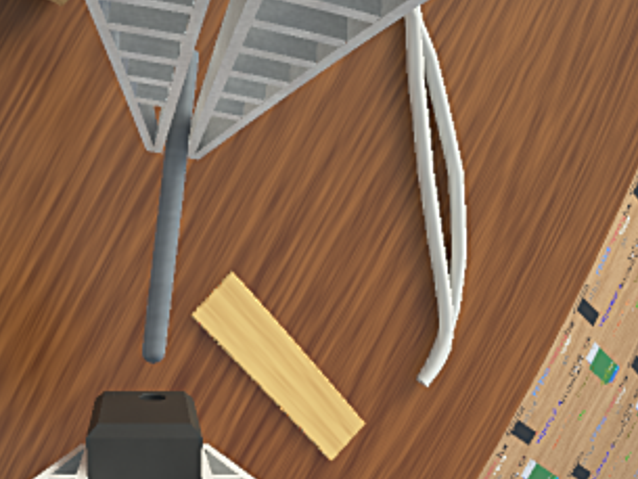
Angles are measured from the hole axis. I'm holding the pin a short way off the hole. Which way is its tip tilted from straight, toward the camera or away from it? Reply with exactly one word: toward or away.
toward
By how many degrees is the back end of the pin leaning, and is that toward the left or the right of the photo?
6°, toward the right.
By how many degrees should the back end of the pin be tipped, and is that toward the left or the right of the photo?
6°, toward the left.
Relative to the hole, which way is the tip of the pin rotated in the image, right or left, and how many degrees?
Left, 6 degrees
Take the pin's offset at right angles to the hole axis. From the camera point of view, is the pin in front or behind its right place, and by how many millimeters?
In front, 3 mm
